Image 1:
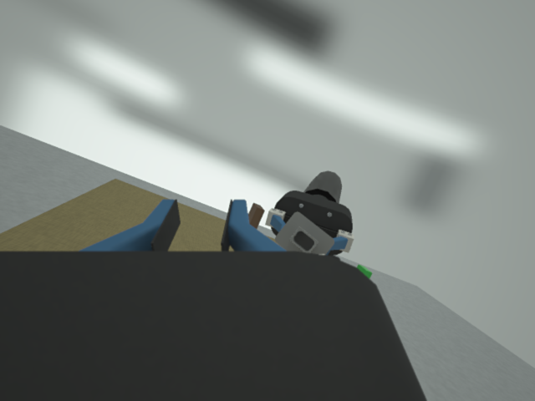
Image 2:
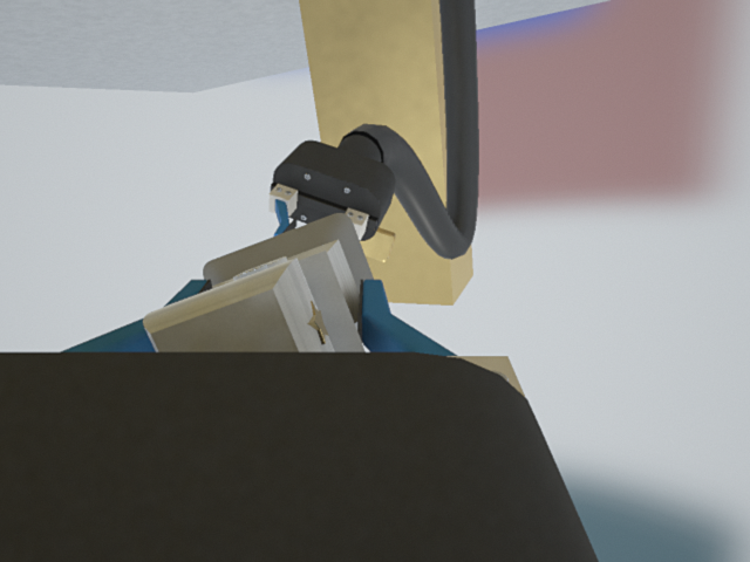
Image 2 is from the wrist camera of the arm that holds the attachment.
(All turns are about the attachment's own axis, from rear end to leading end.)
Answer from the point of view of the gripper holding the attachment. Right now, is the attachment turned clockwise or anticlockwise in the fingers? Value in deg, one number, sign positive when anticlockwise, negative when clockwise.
20.3
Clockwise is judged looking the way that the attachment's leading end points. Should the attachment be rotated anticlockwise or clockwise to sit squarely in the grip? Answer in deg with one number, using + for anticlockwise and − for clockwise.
-20.3
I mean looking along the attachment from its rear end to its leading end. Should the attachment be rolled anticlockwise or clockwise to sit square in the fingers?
Clockwise
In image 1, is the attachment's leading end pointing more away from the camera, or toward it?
Toward
